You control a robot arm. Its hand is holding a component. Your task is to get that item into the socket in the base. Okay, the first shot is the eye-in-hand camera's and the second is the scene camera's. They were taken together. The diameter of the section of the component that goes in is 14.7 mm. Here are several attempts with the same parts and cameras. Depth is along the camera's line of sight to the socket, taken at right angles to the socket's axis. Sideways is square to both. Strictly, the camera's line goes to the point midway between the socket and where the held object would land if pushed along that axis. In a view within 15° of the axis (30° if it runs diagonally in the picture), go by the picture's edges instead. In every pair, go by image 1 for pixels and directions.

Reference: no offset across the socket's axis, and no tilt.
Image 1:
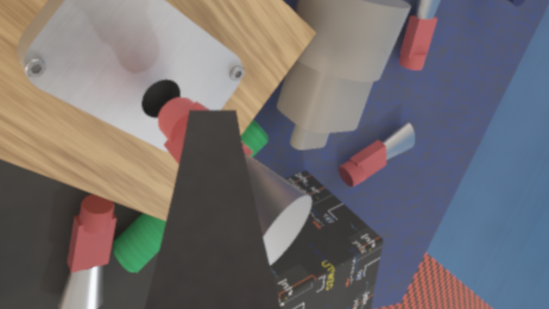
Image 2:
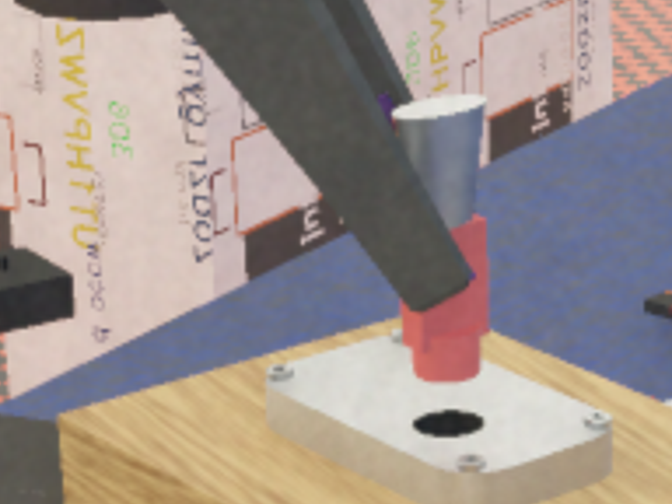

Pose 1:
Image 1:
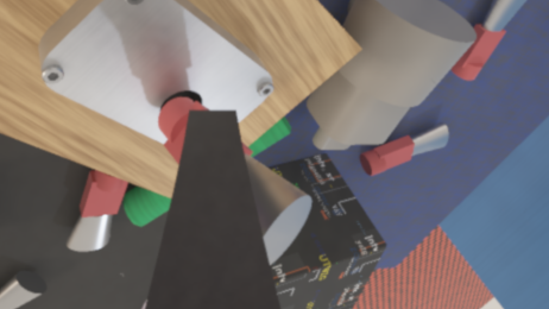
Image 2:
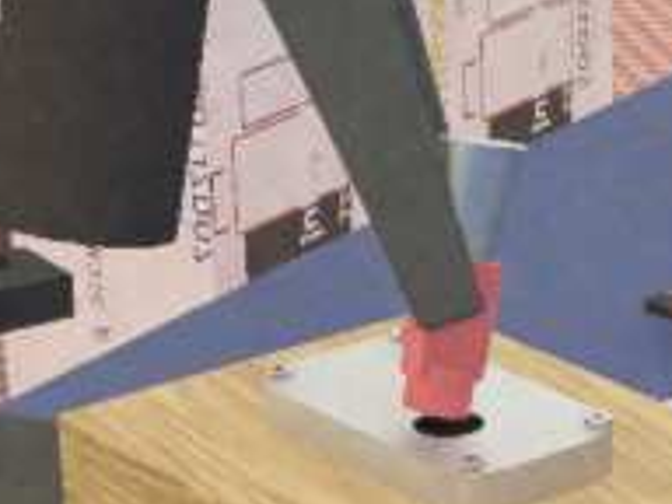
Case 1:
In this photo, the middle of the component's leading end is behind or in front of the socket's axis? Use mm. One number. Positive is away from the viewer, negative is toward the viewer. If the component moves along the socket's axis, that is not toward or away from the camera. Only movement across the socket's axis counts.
-1

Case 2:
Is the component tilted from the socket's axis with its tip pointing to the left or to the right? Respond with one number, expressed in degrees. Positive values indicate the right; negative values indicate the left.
-13.4
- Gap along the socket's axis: 3 mm

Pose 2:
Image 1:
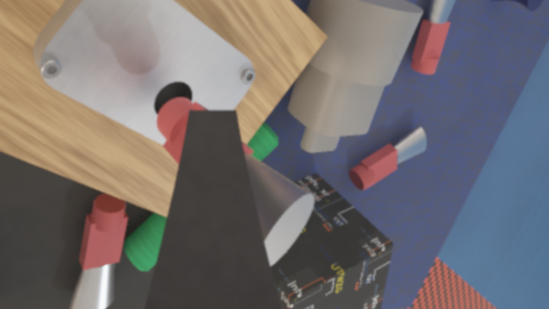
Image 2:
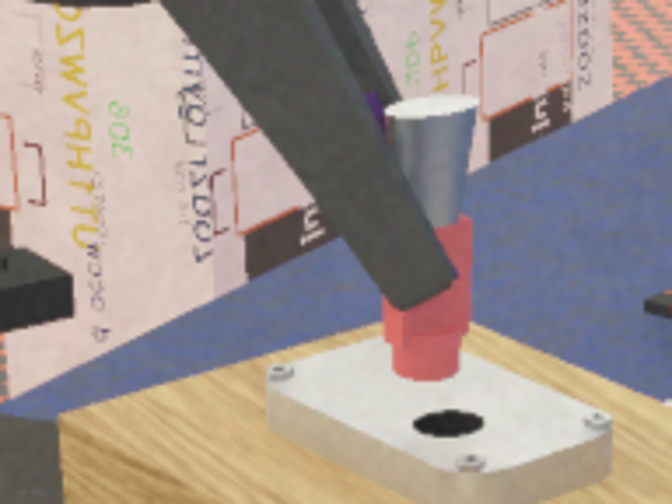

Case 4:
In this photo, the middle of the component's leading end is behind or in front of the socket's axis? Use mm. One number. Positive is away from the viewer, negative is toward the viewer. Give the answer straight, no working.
-4

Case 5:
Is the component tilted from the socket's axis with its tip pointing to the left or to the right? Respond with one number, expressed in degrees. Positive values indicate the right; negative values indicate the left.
-2.6
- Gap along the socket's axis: 12 mm

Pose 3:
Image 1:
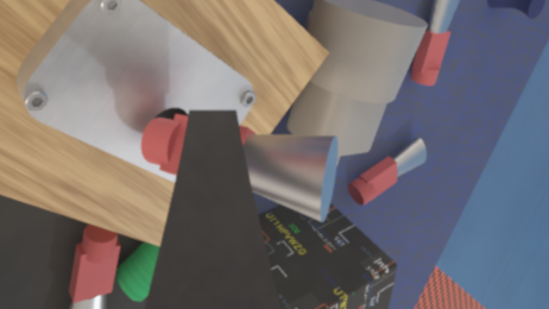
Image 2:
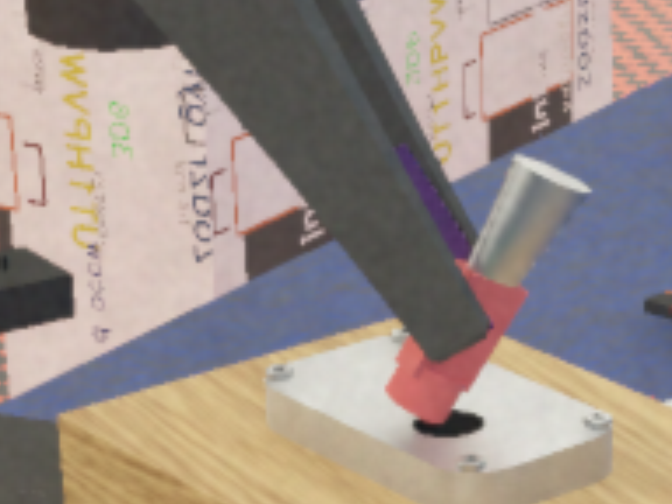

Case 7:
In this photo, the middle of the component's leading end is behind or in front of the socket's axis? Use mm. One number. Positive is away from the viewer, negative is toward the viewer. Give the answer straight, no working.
-4

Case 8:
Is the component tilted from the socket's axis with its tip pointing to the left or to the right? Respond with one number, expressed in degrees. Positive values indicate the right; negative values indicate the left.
-31.1
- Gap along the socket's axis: 4 mm
